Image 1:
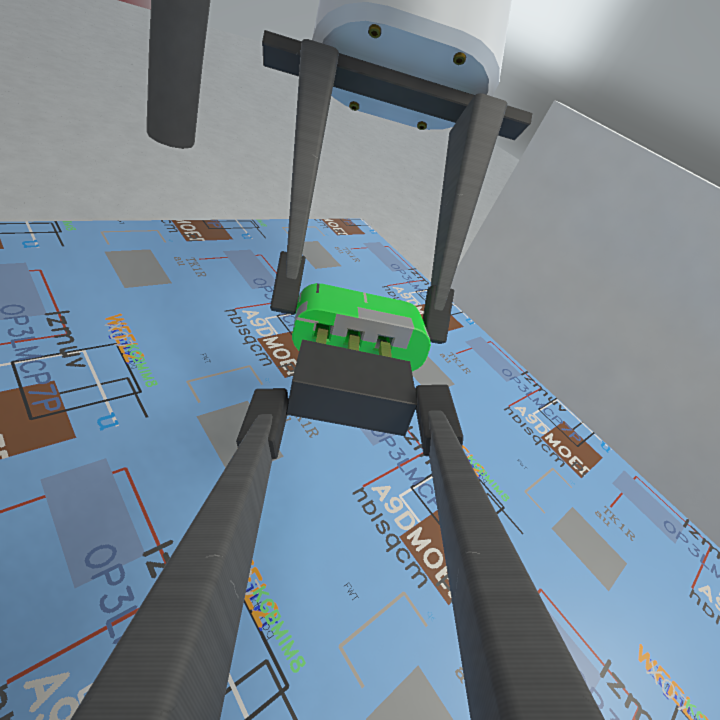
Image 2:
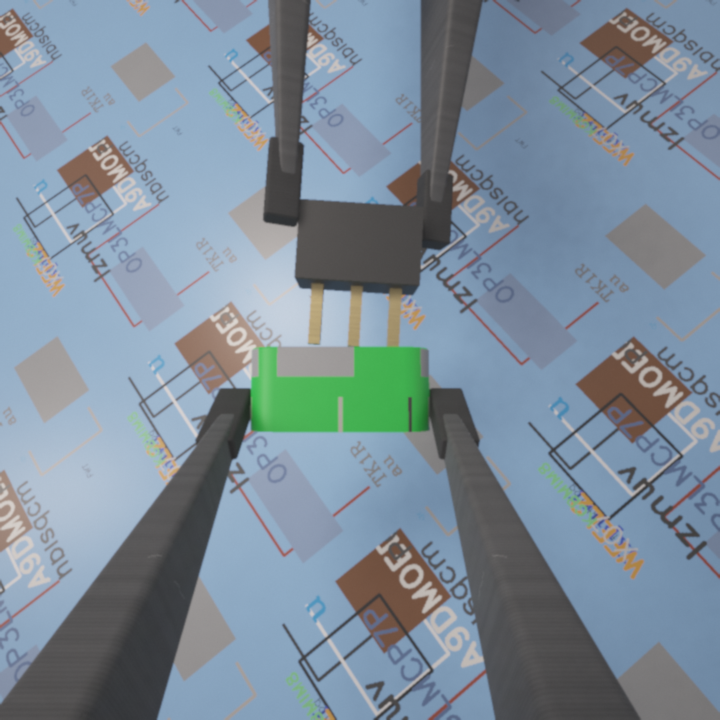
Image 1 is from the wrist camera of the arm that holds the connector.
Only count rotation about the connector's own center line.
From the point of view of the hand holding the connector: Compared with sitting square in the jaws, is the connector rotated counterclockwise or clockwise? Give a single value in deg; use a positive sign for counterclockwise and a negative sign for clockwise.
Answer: -15

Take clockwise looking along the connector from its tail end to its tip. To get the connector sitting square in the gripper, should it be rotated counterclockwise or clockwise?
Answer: counterclockwise

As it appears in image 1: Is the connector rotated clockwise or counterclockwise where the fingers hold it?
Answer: clockwise
